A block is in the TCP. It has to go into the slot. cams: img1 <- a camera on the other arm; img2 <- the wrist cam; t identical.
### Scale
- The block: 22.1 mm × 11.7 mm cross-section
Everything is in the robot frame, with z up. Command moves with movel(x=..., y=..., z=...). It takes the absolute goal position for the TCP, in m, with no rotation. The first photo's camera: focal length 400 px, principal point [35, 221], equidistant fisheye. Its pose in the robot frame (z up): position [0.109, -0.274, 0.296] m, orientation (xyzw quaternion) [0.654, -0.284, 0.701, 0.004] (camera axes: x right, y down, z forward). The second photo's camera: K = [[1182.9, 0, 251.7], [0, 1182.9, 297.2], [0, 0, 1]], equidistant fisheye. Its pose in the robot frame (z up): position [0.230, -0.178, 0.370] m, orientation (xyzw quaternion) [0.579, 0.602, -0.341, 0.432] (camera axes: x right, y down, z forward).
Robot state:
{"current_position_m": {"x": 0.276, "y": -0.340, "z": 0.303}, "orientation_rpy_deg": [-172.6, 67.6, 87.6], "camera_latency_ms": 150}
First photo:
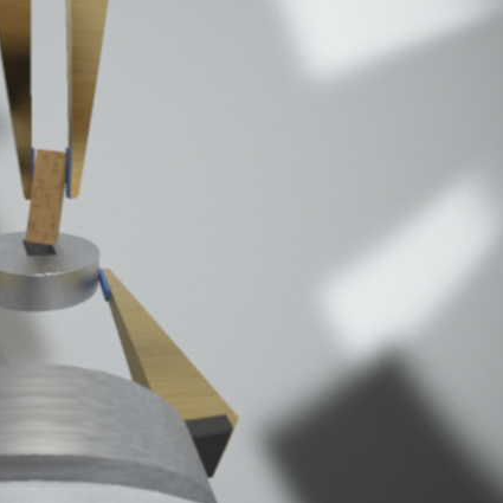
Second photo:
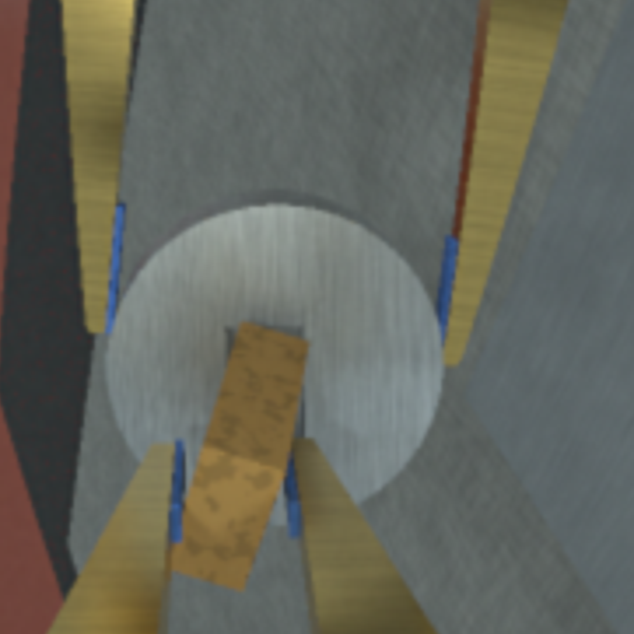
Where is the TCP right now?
{"x": 0.276, "y": -0.340, "z": 0.303}
